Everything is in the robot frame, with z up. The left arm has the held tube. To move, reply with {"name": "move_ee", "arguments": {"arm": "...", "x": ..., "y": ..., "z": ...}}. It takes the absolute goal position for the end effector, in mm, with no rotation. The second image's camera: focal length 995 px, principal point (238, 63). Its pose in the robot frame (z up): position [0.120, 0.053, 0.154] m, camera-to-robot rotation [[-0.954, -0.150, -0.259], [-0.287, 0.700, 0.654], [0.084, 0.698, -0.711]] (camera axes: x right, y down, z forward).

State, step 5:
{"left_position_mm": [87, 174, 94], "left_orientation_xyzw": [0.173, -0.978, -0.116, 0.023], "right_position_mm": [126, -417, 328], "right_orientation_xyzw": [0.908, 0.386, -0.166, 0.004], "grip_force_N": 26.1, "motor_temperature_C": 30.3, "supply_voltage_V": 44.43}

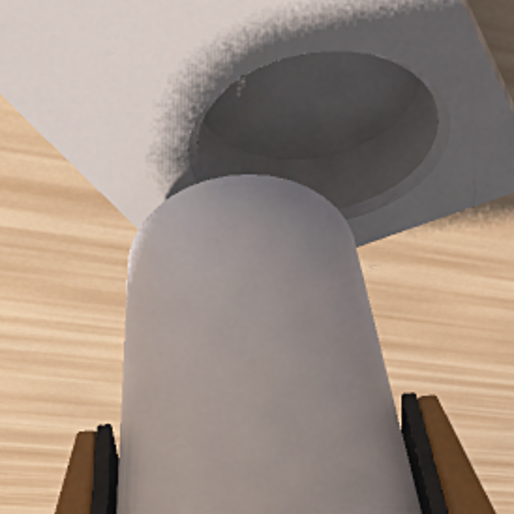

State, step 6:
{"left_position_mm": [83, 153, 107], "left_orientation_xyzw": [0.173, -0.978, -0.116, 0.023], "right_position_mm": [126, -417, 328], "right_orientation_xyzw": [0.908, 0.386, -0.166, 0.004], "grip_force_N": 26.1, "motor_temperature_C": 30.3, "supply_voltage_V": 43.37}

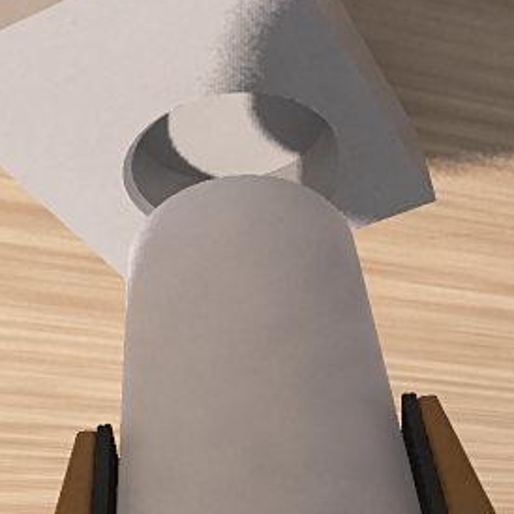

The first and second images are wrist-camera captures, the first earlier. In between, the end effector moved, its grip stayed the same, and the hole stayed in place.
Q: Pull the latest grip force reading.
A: 26.1 N
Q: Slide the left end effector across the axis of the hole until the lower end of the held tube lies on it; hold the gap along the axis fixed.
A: {"name": "move_ee", "arguments": {"arm": "left", "x": 80, "y": 158, "z": 107}}
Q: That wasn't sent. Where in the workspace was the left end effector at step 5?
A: [87, 174, 94]
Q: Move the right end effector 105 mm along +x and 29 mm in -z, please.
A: {"name": "move_ee", "arguments": {"arm": "right", "x": 231, "y": -417, "z": 299}}
